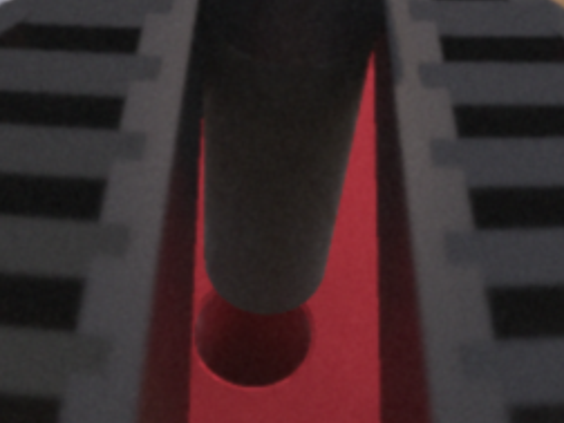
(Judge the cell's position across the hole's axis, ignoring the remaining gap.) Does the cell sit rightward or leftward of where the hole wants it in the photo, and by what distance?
Rightward, 1 mm

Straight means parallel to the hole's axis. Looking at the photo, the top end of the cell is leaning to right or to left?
right

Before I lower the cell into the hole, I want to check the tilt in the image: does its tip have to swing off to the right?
Yes

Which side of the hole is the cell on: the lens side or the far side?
the far side

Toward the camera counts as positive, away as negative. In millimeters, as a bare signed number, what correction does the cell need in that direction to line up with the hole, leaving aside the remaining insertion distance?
3
